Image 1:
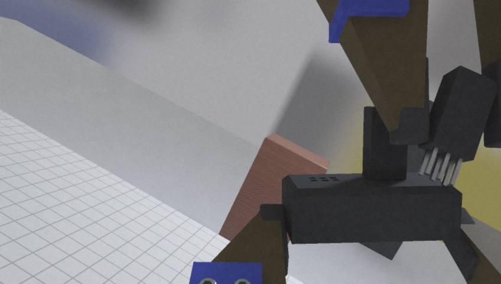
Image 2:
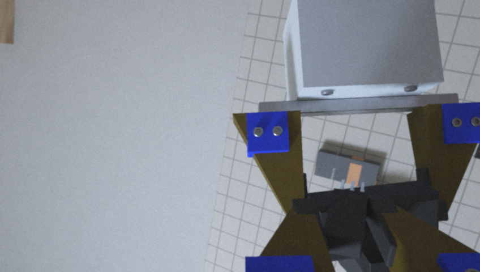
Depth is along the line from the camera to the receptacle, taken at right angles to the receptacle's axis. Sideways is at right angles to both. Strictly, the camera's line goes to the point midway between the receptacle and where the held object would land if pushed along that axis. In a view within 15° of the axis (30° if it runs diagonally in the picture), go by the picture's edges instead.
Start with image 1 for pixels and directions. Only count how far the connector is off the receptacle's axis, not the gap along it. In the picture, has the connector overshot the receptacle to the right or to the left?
It has overshot to the right.

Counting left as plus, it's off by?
-31 mm

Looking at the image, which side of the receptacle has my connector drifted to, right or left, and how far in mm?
Right, 31 mm

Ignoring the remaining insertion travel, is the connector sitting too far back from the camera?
No.

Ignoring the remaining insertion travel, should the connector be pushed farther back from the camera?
Yes.

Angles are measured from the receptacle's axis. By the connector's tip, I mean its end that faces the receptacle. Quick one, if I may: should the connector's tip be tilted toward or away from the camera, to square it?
Away

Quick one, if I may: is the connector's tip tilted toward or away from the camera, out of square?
Toward

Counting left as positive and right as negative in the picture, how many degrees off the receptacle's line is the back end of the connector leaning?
-18°

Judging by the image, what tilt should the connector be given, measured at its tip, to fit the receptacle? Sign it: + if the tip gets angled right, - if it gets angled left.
18°

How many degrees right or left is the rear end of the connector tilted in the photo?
18° right.
